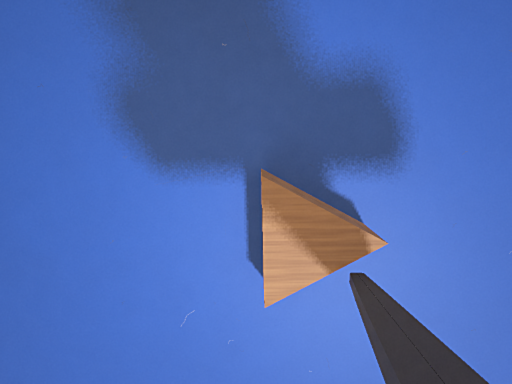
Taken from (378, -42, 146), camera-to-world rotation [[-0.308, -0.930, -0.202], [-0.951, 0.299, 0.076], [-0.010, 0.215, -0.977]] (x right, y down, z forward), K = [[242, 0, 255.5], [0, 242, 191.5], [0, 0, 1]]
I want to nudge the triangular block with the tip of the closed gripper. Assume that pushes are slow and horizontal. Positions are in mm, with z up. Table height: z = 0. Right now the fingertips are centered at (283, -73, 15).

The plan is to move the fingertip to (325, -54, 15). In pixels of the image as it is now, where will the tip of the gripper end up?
(307, 221)

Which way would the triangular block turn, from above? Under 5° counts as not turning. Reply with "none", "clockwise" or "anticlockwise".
anticlockwise

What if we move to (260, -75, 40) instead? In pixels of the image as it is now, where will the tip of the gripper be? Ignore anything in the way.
(388, 341)

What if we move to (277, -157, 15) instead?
(501, 245)

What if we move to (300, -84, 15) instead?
(367, 246)
